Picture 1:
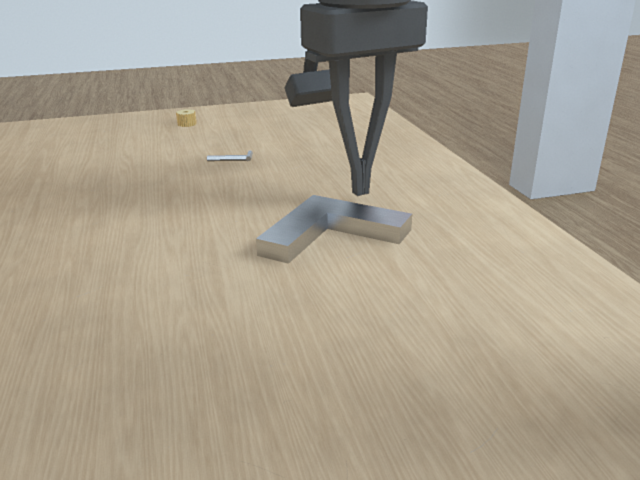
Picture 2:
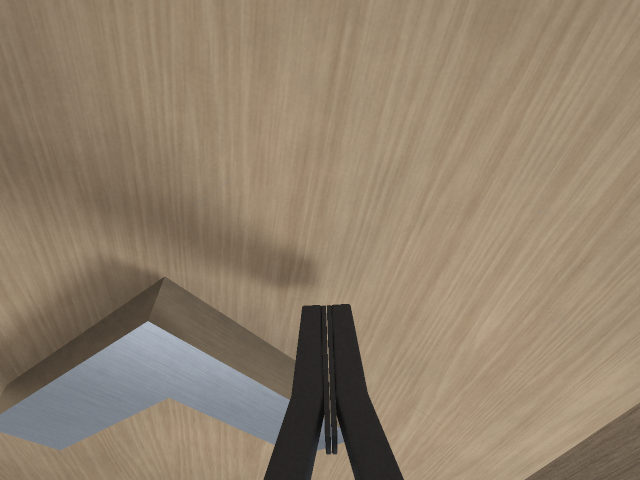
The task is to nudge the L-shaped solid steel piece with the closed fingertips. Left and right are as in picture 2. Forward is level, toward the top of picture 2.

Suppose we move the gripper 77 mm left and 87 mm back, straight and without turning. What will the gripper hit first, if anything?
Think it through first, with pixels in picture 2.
Path of the gripper's tip: [326, 316] to [140, 447]
Height above the table: 10 mm to 10 mm
After 25 mm, a finger hits the L-shaped solid steel piece at [250, 379].
Answer: The L-shaped solid steel piece

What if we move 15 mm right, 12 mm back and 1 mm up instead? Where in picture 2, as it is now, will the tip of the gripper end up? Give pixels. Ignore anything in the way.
[377, 344]

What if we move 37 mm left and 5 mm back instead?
[196, 328]

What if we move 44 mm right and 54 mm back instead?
[443, 405]
